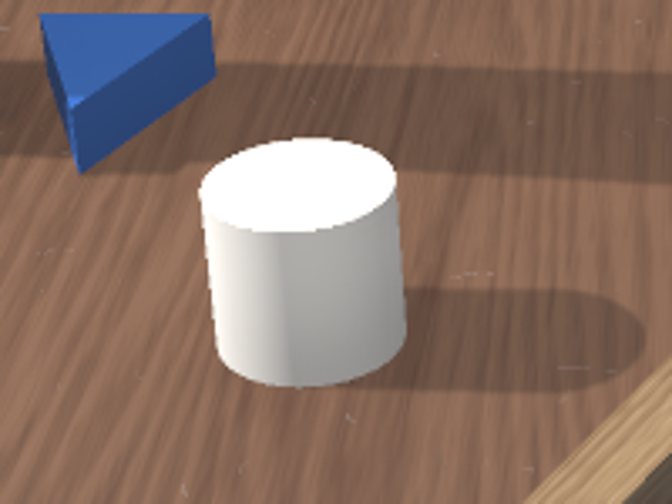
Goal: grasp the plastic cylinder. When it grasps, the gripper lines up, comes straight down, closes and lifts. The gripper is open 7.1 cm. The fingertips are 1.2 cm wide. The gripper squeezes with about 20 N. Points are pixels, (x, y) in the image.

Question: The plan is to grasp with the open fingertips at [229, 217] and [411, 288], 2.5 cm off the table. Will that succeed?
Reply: Yes
